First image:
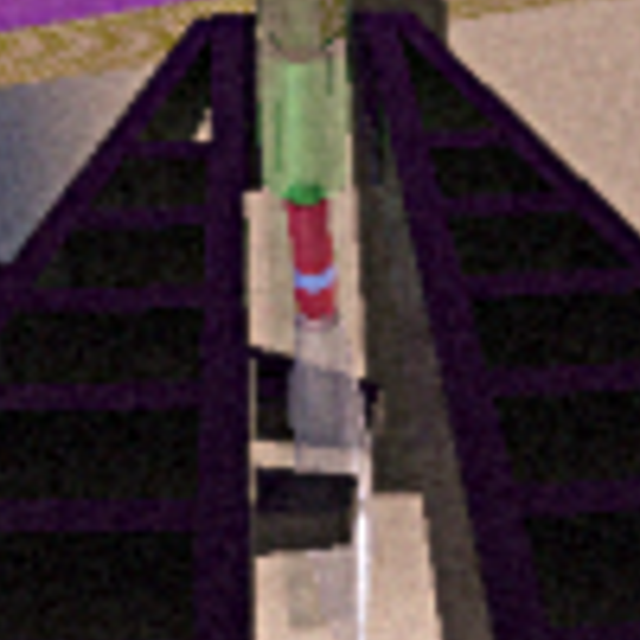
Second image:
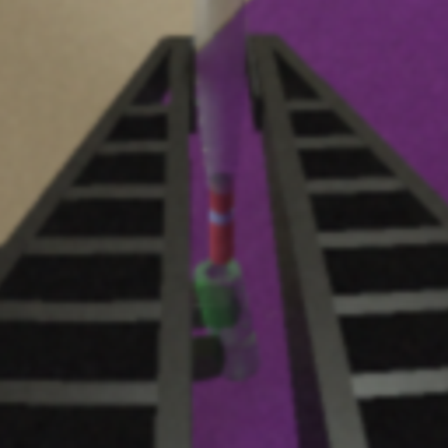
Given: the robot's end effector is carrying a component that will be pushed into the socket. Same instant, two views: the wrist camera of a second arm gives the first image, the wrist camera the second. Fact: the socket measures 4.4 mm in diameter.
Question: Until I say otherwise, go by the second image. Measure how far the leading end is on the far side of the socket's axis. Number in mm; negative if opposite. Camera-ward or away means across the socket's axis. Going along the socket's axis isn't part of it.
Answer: -0.4
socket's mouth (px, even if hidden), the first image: (305, 180)
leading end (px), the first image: (306, 194)
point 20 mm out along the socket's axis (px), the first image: (307, 365)
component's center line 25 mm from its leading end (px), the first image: (325, 387)
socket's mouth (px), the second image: (216, 269)
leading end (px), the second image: (222, 258)
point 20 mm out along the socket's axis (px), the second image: (192, 170)
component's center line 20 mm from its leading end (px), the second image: (221, 153)
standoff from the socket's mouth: 2.2 mm
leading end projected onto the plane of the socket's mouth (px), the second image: (224, 269)
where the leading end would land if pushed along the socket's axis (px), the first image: (305, 172)

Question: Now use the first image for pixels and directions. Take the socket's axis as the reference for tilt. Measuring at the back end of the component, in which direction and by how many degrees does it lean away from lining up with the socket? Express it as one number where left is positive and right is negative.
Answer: -3.7°

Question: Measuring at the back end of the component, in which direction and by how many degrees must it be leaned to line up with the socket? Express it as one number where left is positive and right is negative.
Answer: +3.7°
